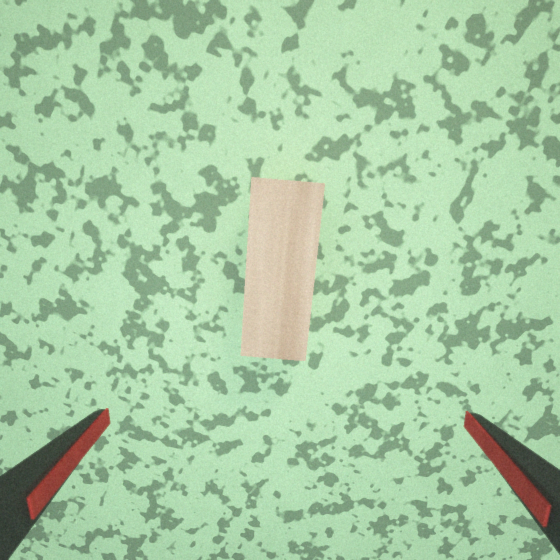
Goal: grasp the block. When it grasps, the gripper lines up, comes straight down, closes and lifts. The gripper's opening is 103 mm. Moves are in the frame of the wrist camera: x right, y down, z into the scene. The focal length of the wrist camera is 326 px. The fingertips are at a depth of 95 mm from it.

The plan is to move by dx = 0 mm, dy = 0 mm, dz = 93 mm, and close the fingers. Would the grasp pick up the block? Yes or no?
No
